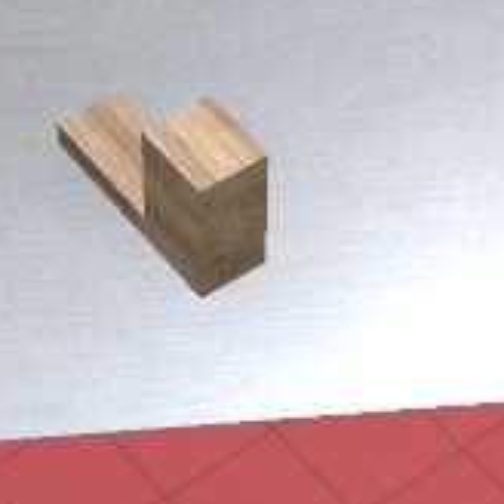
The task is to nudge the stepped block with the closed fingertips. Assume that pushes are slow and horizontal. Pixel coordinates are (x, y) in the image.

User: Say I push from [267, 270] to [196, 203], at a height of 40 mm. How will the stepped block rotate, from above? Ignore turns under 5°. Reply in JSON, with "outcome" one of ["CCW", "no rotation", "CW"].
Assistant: {"outcome": "CW"}
